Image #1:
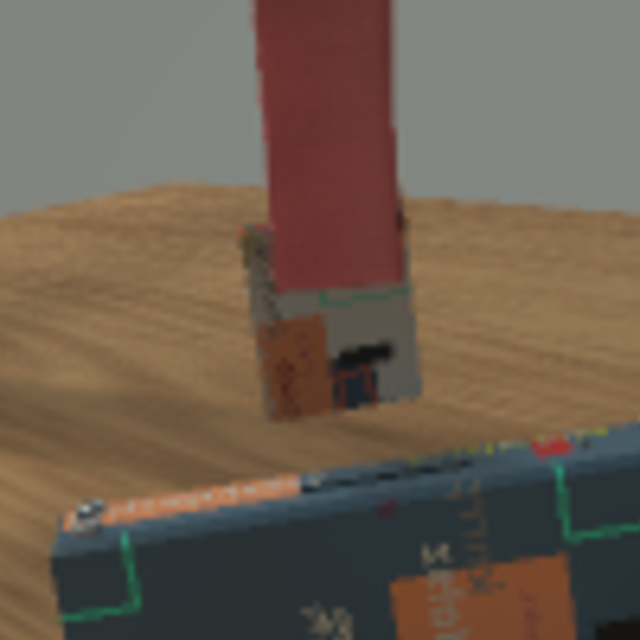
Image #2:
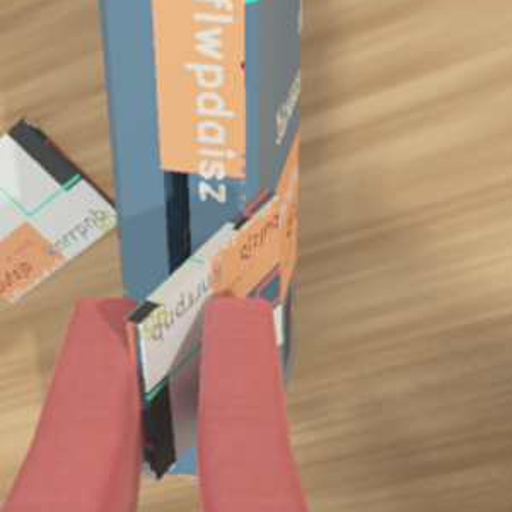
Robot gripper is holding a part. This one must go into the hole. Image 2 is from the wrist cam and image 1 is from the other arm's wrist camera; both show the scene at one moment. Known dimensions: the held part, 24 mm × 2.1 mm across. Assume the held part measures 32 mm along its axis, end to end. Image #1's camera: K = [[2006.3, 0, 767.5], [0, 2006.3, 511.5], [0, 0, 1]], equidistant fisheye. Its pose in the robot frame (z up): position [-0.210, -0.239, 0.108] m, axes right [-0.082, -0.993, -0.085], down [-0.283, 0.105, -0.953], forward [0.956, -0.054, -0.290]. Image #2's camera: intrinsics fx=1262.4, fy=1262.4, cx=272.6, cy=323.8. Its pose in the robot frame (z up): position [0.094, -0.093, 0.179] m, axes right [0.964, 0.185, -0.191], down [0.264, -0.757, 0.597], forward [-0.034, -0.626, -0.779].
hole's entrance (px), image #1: (386, 477)
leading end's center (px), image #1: (344, 407)
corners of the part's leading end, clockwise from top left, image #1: (266, 417), (420, 391), (423, 397), (268, 424)
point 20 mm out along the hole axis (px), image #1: (367, 343)
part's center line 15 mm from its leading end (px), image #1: (333, 320)
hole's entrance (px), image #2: (179, 248)
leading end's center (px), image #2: (274, 267)
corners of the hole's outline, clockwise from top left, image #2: (163, 169), (188, 172), (194, 320), (171, 317)
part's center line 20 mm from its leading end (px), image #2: (195, 348)
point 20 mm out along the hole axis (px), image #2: (141, 332)
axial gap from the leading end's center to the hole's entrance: 7.8 mm
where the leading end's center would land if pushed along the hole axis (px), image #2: (284, 236)
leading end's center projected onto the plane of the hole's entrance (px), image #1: (351, 456)
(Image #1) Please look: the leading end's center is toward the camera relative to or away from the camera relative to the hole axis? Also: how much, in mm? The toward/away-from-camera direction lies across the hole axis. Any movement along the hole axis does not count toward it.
15.1 mm away
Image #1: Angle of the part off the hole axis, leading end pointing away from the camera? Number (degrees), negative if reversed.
18
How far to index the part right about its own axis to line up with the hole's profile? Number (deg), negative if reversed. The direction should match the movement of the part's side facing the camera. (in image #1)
-2
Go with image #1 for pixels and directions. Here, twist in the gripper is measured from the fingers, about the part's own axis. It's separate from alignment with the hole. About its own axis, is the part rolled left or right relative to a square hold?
right
